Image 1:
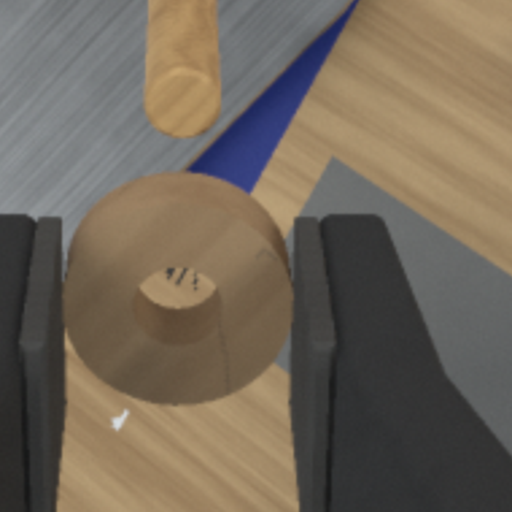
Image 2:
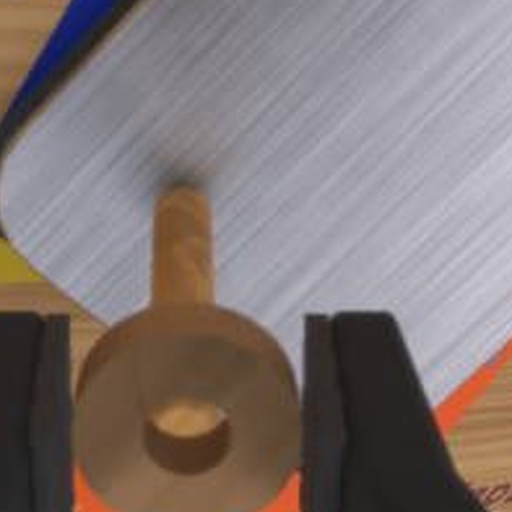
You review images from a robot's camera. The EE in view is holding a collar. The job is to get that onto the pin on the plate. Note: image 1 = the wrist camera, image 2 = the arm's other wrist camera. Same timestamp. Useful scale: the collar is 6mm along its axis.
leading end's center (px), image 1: (177, 270)
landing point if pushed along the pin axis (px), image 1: (178, 210)
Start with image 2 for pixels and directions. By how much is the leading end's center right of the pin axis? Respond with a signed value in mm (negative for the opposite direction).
0.4
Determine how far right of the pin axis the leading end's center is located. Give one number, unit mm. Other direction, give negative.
0.4
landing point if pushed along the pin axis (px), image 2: (186, 336)
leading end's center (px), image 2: (186, 399)
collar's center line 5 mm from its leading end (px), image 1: (177, 302)
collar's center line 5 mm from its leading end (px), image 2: (187, 432)
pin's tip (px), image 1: (182, 105)
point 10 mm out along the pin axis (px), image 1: (182, 157)
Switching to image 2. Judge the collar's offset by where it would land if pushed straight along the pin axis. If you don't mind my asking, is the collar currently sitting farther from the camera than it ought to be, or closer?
closer
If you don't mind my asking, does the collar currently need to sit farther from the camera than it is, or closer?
farther
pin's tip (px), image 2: (182, 435)
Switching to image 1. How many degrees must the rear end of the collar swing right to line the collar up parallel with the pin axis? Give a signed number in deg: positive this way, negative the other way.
0
